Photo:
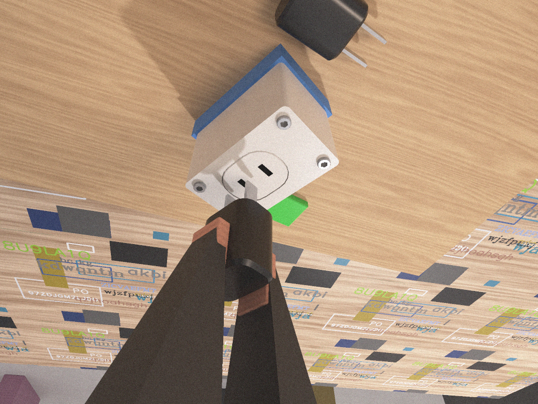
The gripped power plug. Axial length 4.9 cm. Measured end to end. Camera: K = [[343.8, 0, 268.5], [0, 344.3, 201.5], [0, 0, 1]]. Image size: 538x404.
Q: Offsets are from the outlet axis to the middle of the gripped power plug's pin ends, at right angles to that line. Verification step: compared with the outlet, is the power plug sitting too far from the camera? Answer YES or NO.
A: YES
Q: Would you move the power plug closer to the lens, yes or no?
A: Yes
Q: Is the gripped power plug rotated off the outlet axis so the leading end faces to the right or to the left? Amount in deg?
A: Right, 1.1°
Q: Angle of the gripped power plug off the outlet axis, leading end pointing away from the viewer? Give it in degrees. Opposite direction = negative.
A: -0.7
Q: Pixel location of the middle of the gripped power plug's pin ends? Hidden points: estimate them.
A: (241, 191)
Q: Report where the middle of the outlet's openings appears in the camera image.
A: (255, 177)
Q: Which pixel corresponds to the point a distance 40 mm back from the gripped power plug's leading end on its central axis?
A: (234, 264)
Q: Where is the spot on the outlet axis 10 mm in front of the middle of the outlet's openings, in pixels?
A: (254, 192)
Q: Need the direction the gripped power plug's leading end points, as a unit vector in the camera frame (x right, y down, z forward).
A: [0.00, -0.71, 0.71]
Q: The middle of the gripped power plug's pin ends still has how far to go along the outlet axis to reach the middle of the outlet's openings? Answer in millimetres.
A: 3.1 mm
